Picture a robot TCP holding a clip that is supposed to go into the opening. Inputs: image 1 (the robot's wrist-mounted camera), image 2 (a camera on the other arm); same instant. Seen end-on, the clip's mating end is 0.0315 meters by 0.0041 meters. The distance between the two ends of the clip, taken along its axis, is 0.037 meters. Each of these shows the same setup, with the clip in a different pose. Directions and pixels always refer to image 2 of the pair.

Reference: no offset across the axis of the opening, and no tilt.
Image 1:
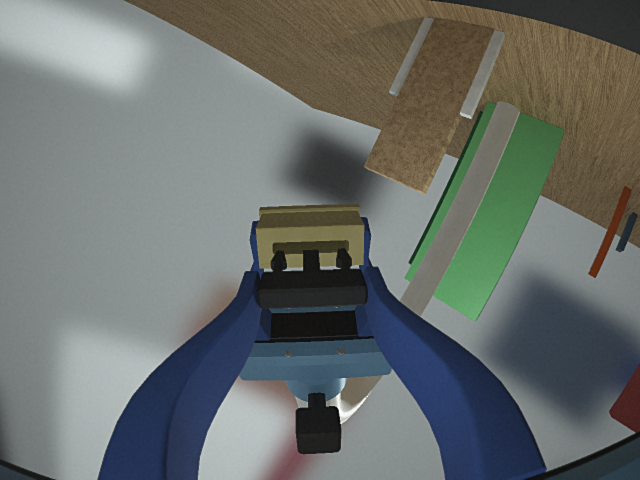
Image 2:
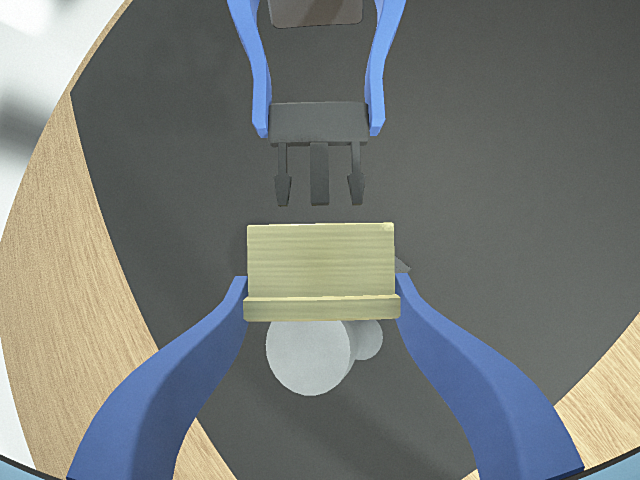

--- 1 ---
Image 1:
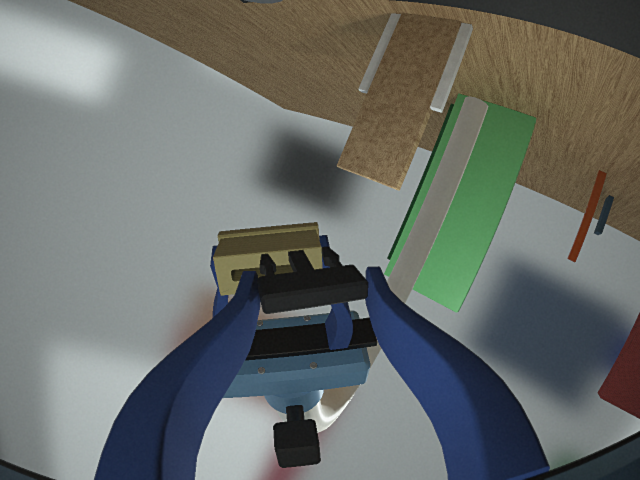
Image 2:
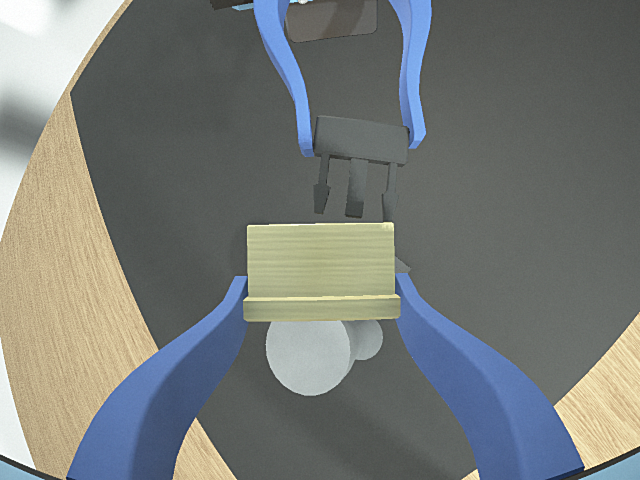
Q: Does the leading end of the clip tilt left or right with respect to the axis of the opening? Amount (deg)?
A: left, 8°

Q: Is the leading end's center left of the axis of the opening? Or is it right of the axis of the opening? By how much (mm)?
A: right, 11.5 mm

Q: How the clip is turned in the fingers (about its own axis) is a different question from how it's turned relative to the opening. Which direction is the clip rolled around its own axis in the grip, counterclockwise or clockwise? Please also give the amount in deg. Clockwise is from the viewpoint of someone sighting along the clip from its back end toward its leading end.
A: 0°

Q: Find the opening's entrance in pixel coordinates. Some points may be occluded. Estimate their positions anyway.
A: (320, 226)

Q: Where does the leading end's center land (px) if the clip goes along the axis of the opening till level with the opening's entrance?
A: (353, 227)

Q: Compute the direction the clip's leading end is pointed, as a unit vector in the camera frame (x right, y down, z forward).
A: [-0.12, 0.99, -0.02]

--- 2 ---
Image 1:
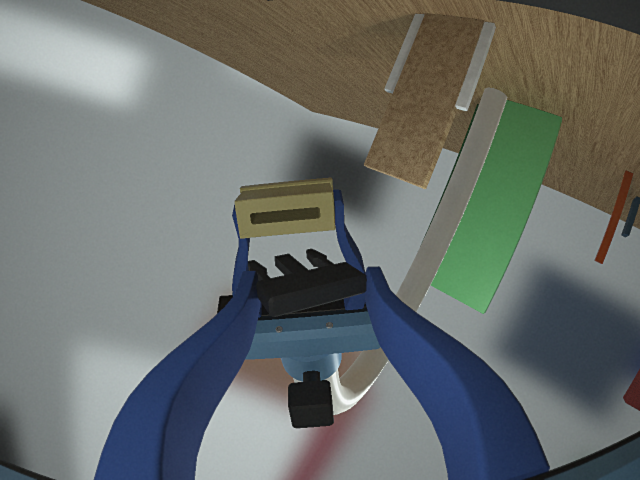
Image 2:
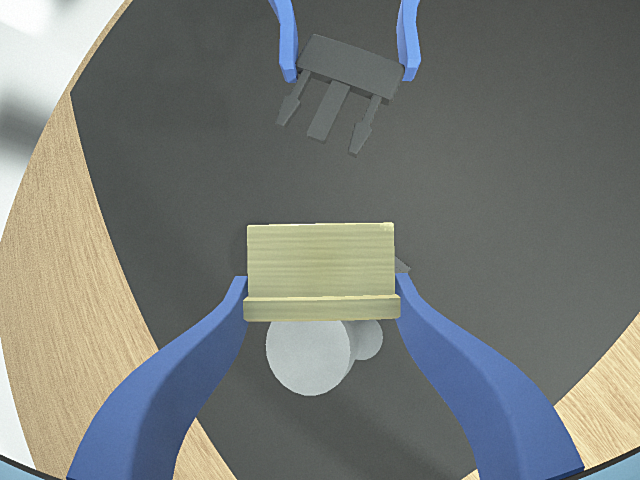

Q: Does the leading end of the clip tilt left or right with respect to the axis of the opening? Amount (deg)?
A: left, 25°

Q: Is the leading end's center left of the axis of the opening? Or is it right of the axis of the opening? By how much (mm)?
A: left, 1.1 mm

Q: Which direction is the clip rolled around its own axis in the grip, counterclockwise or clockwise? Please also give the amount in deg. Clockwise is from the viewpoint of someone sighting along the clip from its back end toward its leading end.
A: 0°

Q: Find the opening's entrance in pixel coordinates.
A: (320, 226)

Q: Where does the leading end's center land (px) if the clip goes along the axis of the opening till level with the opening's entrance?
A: (316, 223)

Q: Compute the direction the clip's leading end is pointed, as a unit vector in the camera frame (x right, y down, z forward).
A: [-0.40, 0.92, -0.03]
